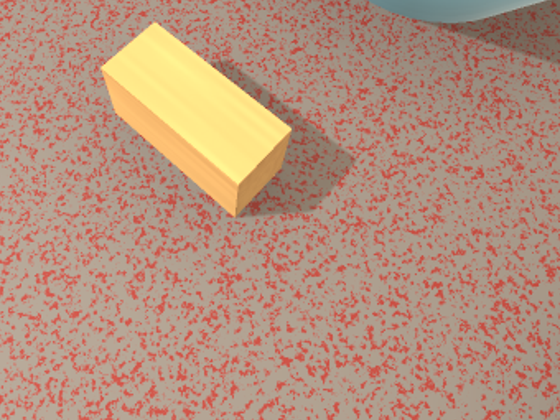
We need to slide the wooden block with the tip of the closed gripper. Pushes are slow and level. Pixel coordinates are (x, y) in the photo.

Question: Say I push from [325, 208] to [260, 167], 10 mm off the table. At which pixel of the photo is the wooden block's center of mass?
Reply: [194, 120]

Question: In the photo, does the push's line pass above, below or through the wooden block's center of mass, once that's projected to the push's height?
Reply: Through it

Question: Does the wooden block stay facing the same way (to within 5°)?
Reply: Yes
